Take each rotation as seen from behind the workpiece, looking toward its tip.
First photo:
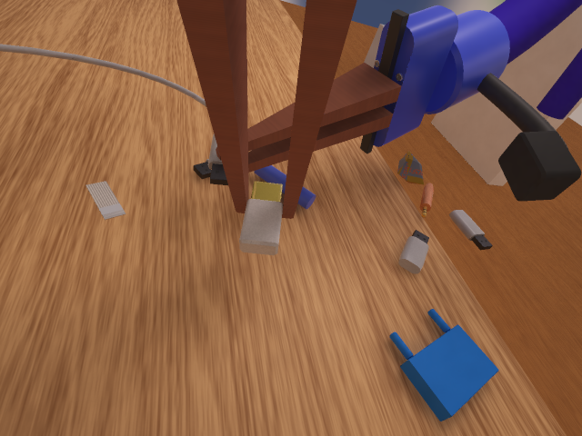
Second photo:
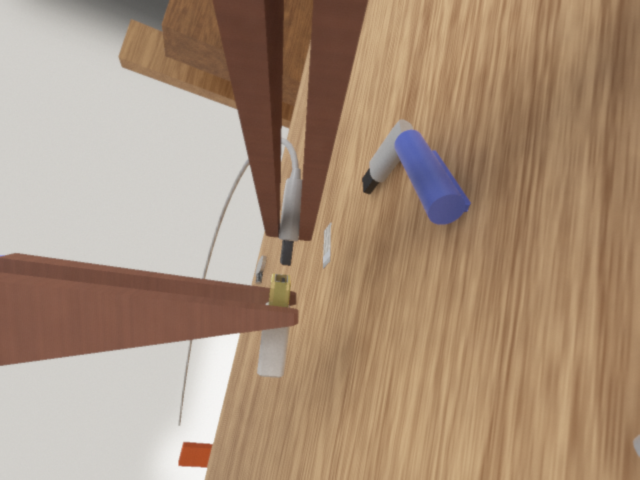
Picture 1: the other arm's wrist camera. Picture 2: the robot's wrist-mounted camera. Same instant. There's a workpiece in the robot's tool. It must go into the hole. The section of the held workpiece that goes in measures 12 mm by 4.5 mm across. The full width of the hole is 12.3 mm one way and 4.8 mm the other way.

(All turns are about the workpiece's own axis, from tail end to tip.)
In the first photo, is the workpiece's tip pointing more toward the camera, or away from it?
Toward

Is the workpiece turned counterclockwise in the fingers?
Yes
